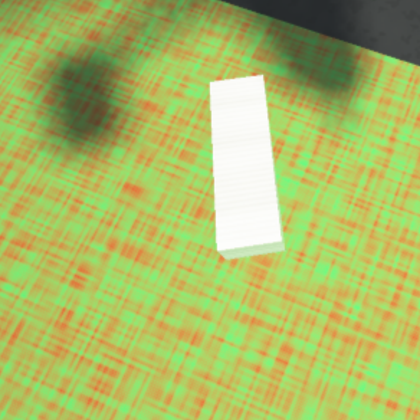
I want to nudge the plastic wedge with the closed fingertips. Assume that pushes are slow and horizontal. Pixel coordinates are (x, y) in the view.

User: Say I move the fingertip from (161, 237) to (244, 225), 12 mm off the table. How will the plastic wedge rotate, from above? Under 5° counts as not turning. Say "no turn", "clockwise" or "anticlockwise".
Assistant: anticlockwise
